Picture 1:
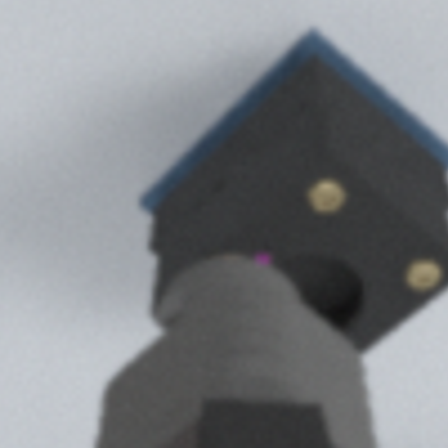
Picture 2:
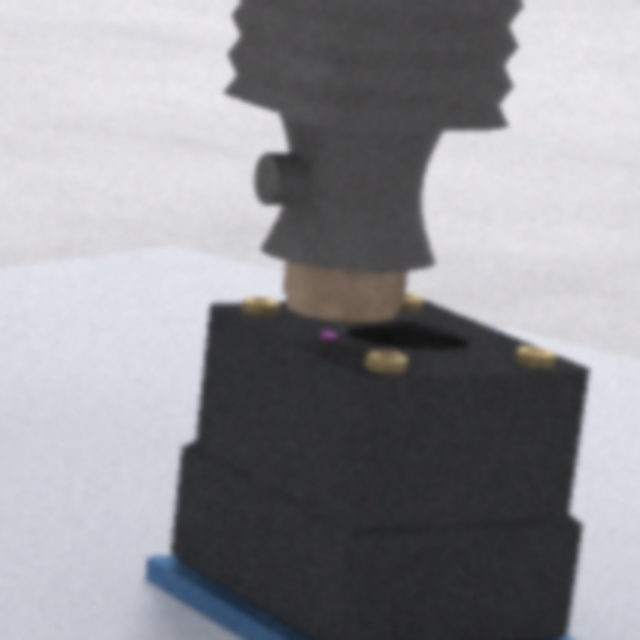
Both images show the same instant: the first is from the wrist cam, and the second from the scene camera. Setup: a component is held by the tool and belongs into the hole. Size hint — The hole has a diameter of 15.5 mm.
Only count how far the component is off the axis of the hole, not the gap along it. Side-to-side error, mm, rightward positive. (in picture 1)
-12.7 mm
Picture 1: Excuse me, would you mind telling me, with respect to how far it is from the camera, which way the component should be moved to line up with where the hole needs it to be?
Farther from the camera
